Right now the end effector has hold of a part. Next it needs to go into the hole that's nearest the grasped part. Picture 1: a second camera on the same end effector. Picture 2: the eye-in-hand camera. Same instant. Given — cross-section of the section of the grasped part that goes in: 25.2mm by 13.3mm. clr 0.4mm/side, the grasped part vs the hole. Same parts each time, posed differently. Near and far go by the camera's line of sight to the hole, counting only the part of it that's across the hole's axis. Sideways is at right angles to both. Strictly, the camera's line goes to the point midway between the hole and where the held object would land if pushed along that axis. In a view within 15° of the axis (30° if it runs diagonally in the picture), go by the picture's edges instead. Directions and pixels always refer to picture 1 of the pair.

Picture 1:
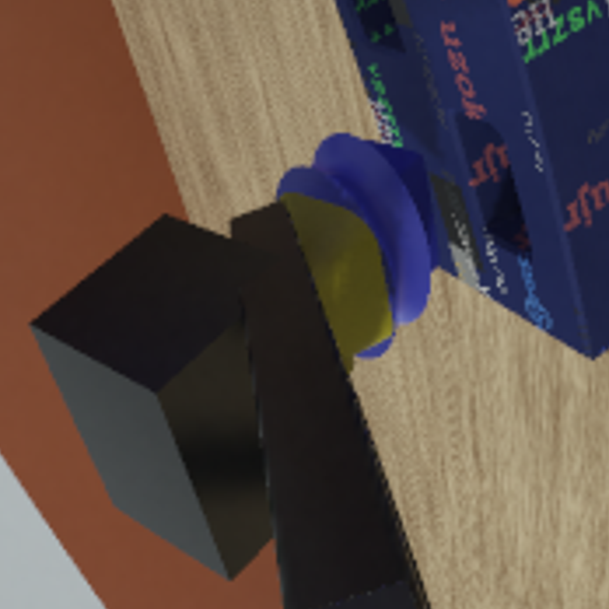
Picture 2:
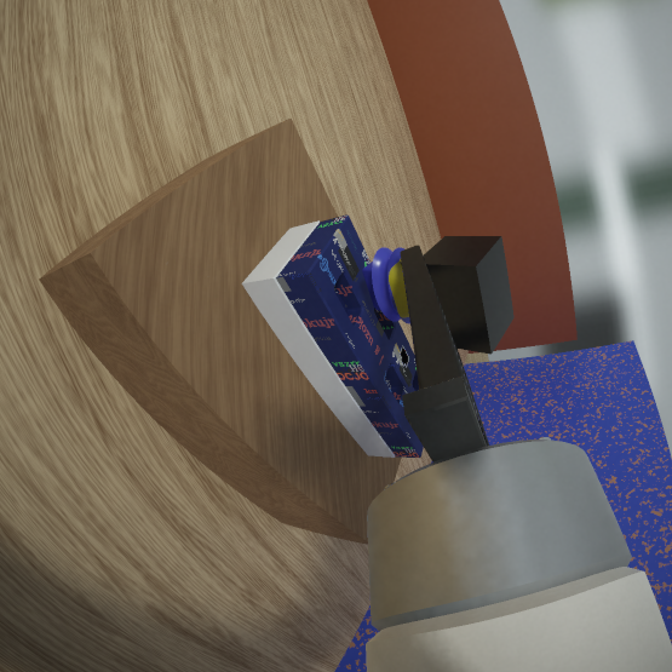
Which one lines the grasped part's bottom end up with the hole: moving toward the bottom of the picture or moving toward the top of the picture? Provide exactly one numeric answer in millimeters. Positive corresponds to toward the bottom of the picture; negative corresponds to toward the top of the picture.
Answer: 5.8

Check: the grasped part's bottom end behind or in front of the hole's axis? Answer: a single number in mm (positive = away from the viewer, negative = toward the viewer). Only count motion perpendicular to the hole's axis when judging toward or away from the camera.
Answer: 8.6

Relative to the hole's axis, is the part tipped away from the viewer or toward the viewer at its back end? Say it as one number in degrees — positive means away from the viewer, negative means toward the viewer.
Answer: -16.2

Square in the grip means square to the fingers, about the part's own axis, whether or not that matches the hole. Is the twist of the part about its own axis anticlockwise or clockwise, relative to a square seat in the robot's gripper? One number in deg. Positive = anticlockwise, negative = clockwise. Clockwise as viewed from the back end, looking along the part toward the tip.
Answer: -8.8

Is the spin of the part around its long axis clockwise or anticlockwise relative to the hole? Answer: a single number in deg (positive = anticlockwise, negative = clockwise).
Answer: -8.8
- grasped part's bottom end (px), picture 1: [403, 201]
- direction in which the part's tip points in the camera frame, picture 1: [0.69, -0.55, 0.47]

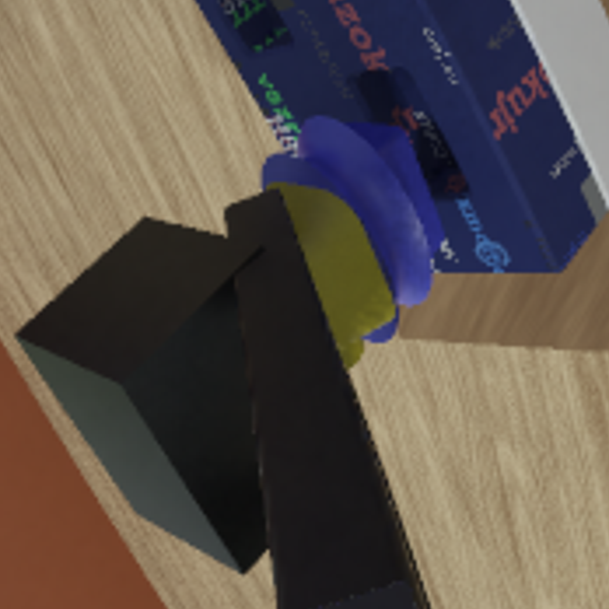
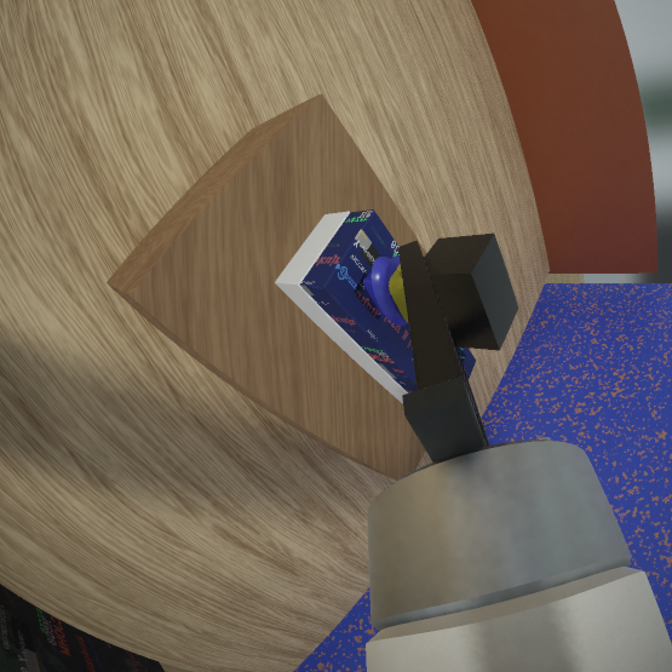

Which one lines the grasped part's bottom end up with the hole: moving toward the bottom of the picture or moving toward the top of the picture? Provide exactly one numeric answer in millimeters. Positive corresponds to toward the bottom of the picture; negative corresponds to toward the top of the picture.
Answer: -4.0

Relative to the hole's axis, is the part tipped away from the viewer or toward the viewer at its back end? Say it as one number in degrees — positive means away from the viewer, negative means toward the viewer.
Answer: 2.0

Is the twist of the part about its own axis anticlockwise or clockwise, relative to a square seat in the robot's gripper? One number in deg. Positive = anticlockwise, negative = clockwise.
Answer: -0.1

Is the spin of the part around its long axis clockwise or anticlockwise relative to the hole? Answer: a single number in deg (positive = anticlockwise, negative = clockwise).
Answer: -12.2
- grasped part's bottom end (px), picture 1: [398, 180]
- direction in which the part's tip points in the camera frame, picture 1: [0.68, -0.61, 0.42]

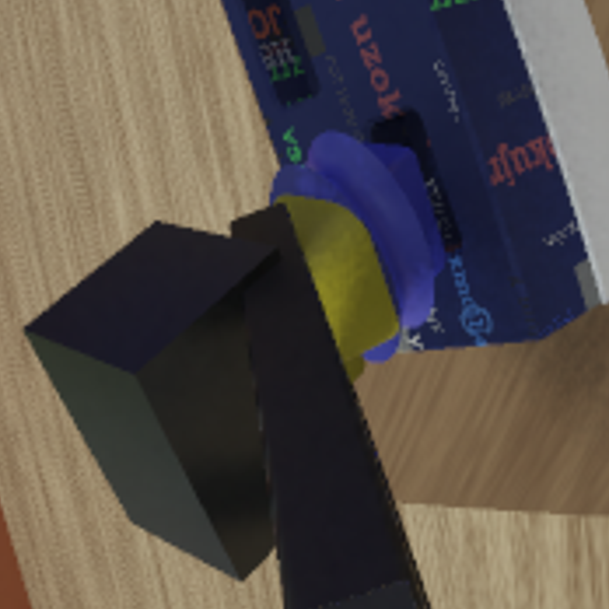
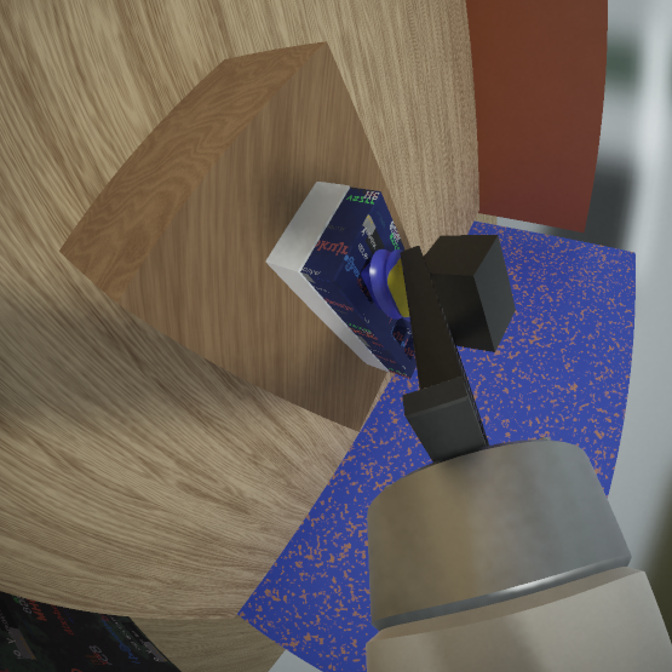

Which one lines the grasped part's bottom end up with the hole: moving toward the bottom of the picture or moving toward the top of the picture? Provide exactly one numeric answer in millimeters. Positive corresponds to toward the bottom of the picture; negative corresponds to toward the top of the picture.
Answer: -1.8

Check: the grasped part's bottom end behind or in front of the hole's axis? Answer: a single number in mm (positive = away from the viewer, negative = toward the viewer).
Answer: -1.0

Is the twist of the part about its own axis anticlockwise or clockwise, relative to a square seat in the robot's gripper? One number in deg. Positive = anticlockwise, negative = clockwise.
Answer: 0.0

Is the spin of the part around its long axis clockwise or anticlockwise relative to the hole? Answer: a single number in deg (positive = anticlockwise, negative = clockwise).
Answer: -19.2
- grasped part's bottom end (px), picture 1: [403, 202]
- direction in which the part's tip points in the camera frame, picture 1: [0.69, -0.55, 0.47]
